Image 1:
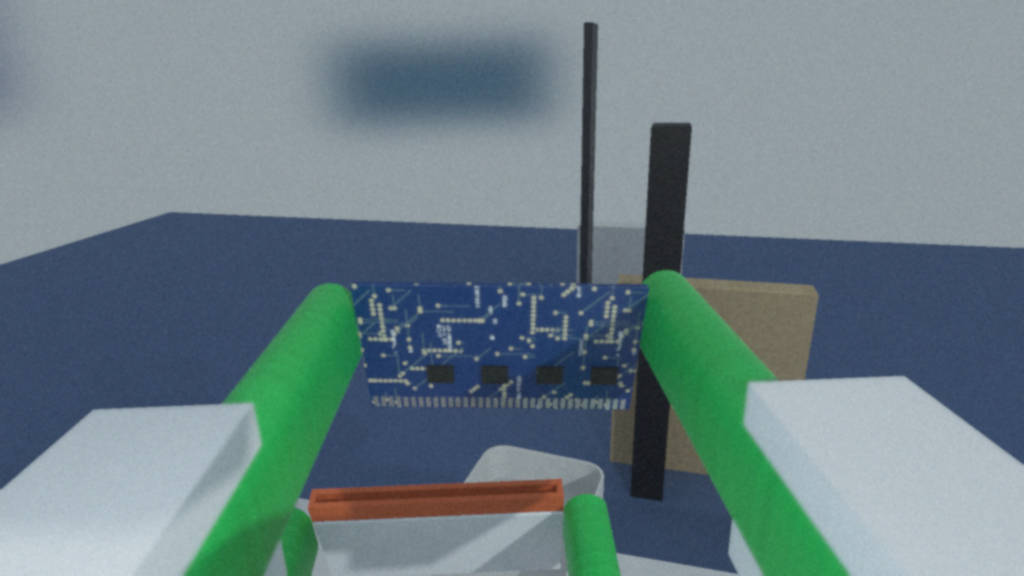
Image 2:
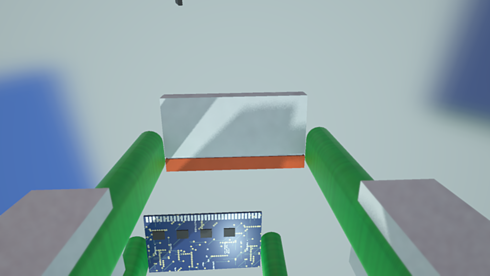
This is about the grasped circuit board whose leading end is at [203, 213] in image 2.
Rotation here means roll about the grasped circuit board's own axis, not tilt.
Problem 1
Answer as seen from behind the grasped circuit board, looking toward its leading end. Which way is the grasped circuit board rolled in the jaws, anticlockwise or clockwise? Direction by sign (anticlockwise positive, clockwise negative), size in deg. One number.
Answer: -3

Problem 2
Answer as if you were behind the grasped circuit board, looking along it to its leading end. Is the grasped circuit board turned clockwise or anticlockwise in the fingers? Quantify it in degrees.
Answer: clockwise, 3 degrees

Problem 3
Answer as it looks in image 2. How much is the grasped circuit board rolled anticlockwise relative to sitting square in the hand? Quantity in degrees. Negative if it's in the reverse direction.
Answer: 3
